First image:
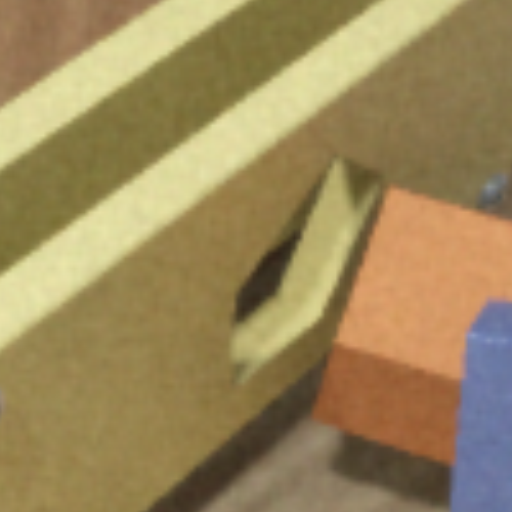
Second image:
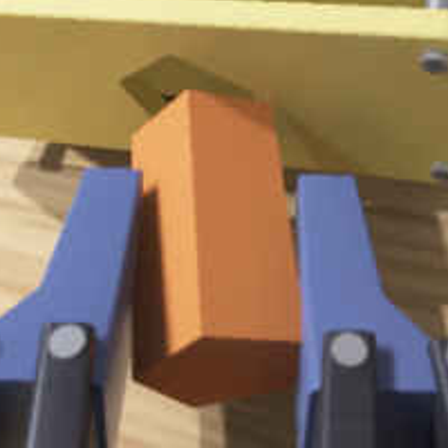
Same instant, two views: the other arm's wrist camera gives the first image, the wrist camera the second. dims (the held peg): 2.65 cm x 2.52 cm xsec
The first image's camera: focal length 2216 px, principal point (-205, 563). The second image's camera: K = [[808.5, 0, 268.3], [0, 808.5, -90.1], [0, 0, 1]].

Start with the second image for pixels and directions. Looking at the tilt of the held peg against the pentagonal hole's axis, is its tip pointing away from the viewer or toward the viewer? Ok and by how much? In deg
Away, 8°
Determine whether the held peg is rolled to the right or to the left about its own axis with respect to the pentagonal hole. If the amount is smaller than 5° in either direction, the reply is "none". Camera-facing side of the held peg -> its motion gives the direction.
none
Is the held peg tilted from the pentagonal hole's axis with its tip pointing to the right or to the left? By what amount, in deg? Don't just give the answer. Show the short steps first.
Tip at (207, 132)
30 mm back along its center line: (219, 292)
If it were straight, that would be at (157, 293)
The difference has a component of 58.5 px to the right
At about 6.23 px/mm, that's 58.5 / 6.23 = 9.4 mm
Its back end leans asin(9.4 / 30) = 18° that way, so its tip points to the left
Final answer: Left, 18°
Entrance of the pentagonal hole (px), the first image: (301, 268)
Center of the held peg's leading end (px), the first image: (354, 292)
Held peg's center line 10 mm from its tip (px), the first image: (449, 321)
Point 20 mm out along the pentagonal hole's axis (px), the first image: (471, 363)
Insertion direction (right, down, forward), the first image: [-0.74, -0.52, 0.42]
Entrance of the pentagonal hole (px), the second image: (189, 101)
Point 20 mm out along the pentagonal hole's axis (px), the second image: (156, 198)
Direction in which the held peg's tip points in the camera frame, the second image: [-0.12, -0.64, 0.76]
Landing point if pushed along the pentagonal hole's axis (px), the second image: (214, 112)
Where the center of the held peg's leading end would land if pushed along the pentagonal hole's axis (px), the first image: (317, 271)
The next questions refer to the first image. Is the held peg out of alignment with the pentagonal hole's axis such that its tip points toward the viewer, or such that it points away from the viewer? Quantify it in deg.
Toward, 16°
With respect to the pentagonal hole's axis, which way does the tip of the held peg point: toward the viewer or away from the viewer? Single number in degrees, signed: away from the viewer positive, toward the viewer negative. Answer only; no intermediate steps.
-16
